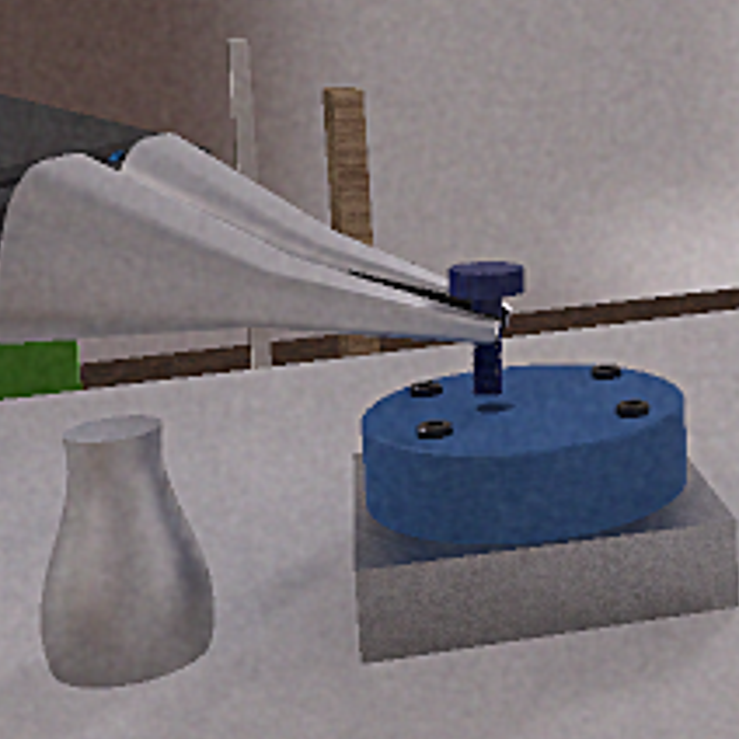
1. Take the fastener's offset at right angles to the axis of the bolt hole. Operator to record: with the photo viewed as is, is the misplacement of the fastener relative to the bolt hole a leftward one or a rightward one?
Leftward
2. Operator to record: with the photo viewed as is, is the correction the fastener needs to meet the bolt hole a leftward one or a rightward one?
Rightward
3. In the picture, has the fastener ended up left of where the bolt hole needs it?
Yes
